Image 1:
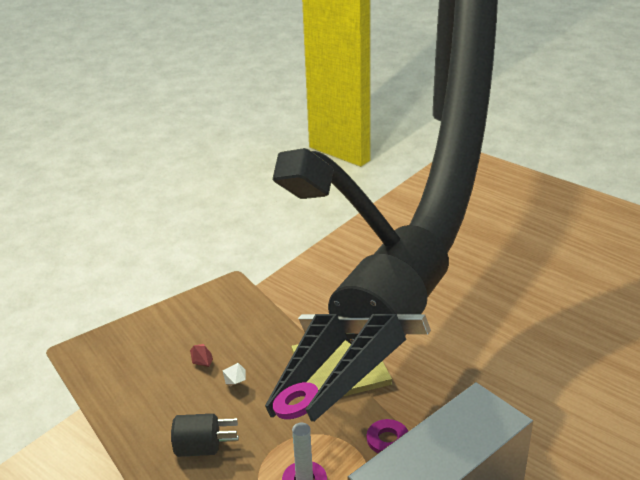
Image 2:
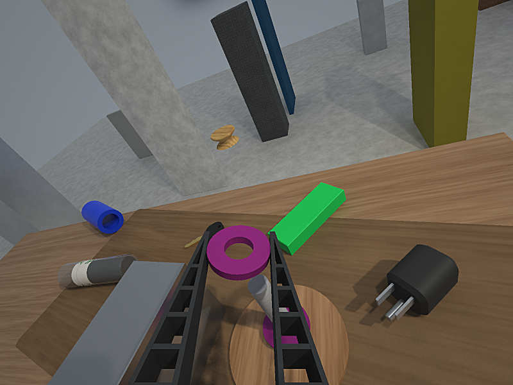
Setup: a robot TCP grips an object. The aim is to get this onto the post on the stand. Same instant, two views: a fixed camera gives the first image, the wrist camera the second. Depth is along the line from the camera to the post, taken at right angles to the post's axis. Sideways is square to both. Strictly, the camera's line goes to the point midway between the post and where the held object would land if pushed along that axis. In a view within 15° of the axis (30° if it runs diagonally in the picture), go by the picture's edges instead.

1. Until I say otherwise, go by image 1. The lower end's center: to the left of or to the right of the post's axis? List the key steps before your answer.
Lower end at (298, 403), post at (301, 429)
Gap along the axis ≈ 27.1 mm
Pushed straight on, it lands at (299, 431)
Its miss has a component of 1.5 px left
Scale that way ≈ 1.42 px/mm
Offset = 1.5 / 1.42 = 1.1 mm
Answer: Left
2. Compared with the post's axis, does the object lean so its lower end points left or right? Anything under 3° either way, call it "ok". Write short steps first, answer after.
Lower end at (298, 403)
10 mm back along its center line: (292, 392)
If it were straight, that would be at (297, 393)
The difference has a component of 4.6 px left
At about 1.47 px/mm, that's 4.6 / 1.47 = 3.1 mm
Its rear end leans asin(3.1 / 10) = 18° that way, so its lower end points right
Answer: Right
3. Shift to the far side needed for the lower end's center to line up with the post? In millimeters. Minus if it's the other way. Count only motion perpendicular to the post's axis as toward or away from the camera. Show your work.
Image 1: lower end at (298, 403), post at (301, 429)
Image 2: lower end at (239, 253), post at (257, 284)
Let g be the gap along the axis, d the offset away from image 1's camera, and s the offset to the right in image 1
s ≈ -1.0 mm
In image 1 it looks 17.4 mm out along the axis: 0.68 g + 0.73 d = 17.4
In image 2 it looks 18.2 mm out along the axis: 0.63 g - 0.78 d - 0.08 s = 18.2
Solving: g = 27.1 mm, d = -1.4 mm
Answer: 1.4
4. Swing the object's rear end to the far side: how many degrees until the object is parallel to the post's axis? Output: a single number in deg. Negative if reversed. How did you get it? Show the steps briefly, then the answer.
If it were straight, the object would be seen about 45° from end-on
It's seen about 58° from end-on
Its rear end leans 58 - 45 = 13° to the far side, so its lower end points to the near side
Answer: -13
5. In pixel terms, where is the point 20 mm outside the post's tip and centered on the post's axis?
(299, 409)
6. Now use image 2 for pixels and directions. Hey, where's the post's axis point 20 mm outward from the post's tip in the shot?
(244, 264)
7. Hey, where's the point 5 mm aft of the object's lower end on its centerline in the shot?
(238, 247)
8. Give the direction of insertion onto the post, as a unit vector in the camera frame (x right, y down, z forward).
[0.37, 0.73, 0.58]
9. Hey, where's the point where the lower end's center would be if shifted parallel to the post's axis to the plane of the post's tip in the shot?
(257, 281)
